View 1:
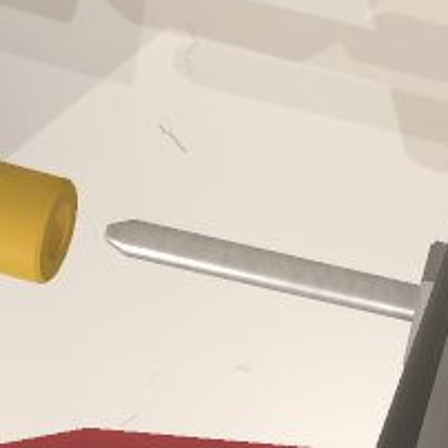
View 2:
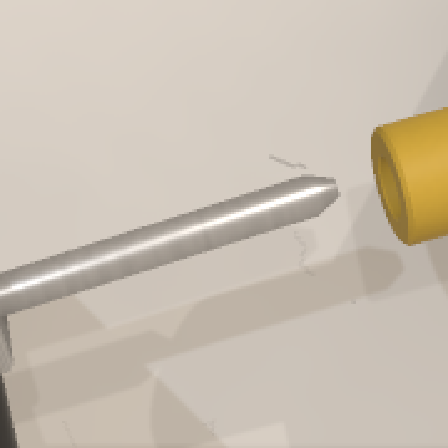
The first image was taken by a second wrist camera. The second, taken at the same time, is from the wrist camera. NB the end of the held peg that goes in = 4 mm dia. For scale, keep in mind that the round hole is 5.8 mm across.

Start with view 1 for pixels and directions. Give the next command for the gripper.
Shift the held peg 1 mm down in the image and 3 mm toward the camera. Then slide it straight in.
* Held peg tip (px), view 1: [107, 232]
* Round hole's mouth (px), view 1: [59, 232]
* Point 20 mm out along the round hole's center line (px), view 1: [249, 282]
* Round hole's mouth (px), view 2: [389, 187]
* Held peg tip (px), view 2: [336, 187]
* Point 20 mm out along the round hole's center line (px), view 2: [174, 248]
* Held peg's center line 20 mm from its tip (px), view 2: [129, 253]
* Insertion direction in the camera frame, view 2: [0.96, -0.27, -0.08]
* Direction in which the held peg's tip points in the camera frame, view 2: [0.95, -0.30, -0.10]
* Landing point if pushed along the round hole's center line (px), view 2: [379, 175]
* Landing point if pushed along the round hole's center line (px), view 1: [69, 222]
